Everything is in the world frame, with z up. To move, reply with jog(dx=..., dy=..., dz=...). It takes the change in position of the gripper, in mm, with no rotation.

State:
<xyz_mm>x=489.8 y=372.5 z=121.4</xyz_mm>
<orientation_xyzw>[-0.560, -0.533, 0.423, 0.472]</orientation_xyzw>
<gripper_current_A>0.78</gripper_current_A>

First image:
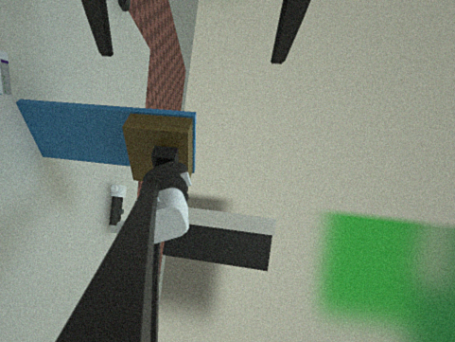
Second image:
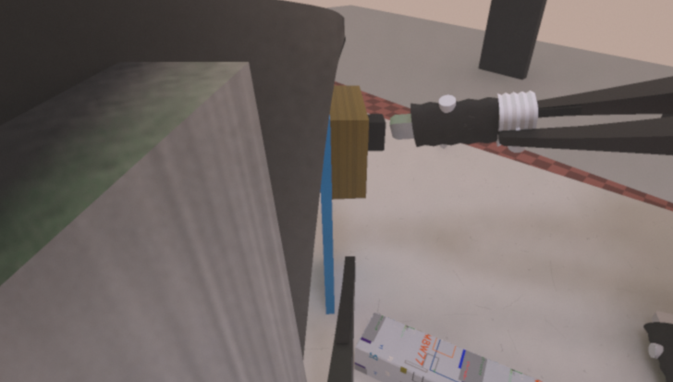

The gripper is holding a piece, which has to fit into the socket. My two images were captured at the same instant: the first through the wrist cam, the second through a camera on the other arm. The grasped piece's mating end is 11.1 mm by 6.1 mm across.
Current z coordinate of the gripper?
121.4

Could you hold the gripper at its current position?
jog(dx=0.0, dy=0.0, dz=0.0)
